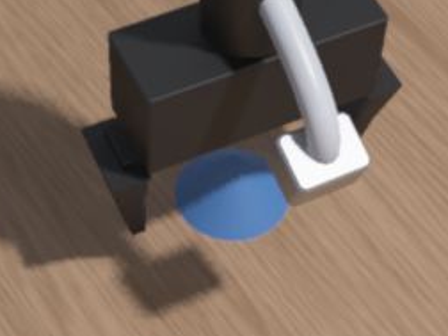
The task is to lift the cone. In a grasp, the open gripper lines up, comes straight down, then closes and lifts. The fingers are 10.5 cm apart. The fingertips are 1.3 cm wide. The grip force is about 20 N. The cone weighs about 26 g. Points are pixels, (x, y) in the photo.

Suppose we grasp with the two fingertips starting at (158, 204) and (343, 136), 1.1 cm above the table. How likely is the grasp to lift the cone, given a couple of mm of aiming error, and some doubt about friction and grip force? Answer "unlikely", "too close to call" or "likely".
unlikely
